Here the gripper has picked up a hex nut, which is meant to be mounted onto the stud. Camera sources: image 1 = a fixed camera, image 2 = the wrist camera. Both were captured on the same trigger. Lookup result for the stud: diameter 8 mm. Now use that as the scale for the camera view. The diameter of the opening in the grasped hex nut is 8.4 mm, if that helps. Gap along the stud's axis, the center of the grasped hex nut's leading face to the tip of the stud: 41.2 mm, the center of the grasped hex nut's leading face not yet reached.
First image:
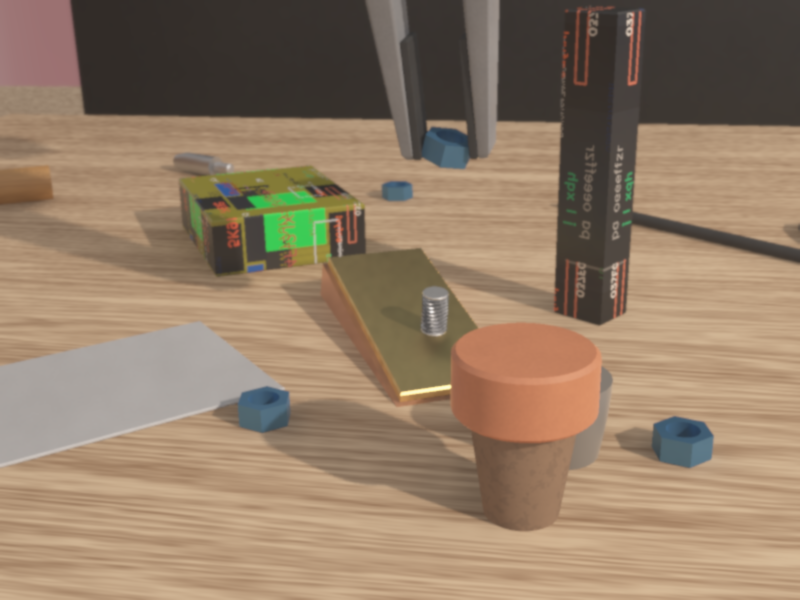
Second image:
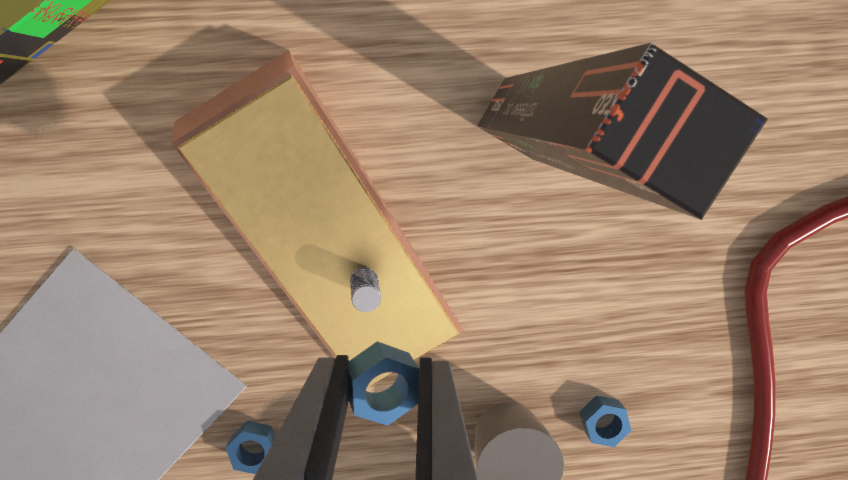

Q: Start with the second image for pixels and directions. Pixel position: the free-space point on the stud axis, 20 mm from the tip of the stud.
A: (370, 335)

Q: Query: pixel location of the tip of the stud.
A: (366, 299)

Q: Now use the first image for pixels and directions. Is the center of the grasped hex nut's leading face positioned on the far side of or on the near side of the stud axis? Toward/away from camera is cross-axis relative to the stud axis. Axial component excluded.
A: Far side

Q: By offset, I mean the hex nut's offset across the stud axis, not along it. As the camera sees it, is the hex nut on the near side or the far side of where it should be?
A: the far side

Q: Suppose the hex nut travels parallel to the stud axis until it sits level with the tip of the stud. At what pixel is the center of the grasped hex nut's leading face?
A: (438, 288)

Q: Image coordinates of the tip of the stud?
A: (435, 292)

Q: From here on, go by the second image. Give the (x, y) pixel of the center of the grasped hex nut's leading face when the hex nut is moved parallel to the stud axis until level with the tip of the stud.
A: (367, 289)

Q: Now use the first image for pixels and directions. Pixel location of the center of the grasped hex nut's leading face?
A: (445, 159)

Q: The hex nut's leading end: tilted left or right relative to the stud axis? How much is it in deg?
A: 10 degrees left

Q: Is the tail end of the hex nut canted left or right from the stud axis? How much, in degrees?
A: 10 degrees right

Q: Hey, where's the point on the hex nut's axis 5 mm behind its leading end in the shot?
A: (449, 142)

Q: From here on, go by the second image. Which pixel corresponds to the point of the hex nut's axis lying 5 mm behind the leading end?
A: (384, 387)

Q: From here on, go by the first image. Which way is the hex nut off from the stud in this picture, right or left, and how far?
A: Right, 0.8 mm

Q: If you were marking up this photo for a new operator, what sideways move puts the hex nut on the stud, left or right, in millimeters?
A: Left, 0.8 mm

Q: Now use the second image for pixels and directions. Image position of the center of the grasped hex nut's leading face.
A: (377, 373)

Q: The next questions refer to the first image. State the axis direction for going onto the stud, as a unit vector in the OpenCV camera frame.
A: [-0.03, 0.88, 0.48]
